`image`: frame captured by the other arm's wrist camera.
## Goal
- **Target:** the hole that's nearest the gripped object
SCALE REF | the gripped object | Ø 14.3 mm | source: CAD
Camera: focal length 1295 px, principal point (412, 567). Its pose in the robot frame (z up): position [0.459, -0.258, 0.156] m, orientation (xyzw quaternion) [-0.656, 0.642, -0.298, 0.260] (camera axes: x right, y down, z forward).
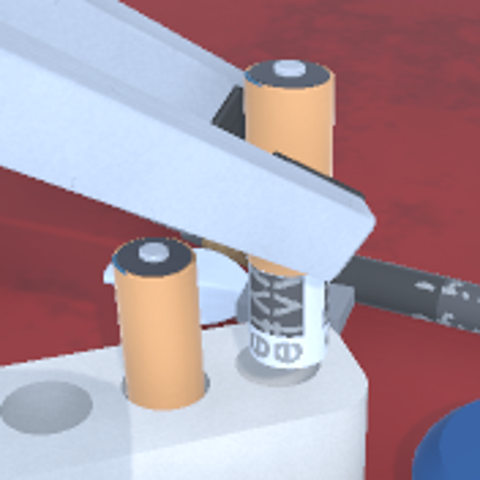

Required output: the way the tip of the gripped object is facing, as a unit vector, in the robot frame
[-0.07, 0.01, -1.00]
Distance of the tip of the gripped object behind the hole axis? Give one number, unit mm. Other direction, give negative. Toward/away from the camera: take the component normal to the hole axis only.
-8
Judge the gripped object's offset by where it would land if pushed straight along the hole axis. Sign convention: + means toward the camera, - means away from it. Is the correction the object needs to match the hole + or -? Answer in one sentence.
The correction is -.
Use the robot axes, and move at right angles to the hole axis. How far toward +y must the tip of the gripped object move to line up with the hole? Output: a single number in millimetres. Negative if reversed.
+3
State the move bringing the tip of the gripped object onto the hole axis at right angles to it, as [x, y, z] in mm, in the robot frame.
[7.4, 2.6, 0.0]
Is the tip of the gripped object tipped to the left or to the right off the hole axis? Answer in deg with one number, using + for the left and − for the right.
+0.7
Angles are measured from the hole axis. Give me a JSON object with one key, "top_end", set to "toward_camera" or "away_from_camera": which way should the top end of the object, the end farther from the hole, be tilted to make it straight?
{"top_end": "toward_camera"}
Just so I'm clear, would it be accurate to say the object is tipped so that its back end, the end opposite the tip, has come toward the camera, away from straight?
No
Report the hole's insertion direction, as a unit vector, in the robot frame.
[0.00, 0.00, -1.00]
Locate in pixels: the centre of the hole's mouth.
(278, 362)
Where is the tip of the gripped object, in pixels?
(288, 350)
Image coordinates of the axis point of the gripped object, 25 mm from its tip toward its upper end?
(289, 221)
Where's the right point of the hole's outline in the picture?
(320, 362)
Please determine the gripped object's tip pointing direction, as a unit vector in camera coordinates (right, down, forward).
[-0.06, 0.77, 0.63]
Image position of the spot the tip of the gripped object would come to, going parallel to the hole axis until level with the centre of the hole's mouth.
(288, 385)
